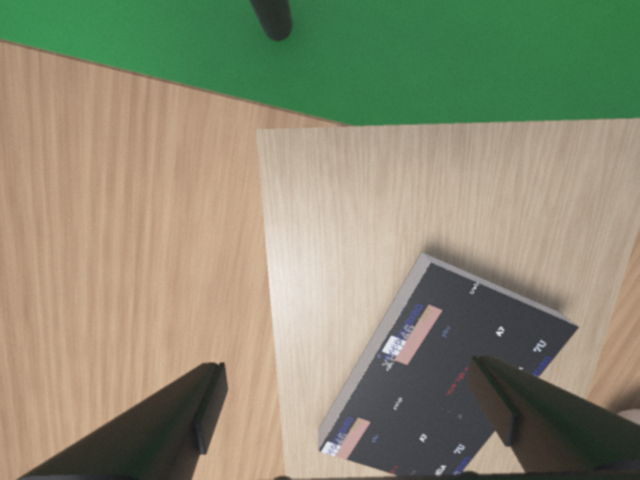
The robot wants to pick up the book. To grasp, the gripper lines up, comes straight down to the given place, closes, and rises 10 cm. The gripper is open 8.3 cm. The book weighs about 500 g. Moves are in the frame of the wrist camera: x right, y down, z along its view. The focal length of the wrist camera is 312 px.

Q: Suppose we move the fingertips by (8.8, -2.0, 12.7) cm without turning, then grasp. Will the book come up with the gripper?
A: No.

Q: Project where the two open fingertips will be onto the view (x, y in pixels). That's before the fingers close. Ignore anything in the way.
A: (395, 275) and (505, 273)

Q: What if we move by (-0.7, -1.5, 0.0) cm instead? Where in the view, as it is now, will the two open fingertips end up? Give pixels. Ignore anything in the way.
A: (205, 331) and (447, 326)

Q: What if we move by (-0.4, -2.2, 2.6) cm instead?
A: (236, 297) and (429, 293)
